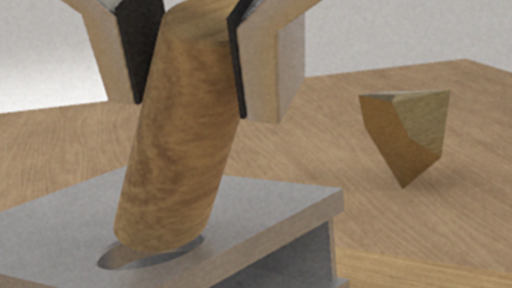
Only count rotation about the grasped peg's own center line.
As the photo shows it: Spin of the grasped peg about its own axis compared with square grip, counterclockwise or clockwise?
clockwise
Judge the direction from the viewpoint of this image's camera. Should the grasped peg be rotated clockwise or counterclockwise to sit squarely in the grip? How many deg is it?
16.5 deg counterclockwise
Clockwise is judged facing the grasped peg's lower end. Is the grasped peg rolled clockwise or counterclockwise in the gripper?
counterclockwise
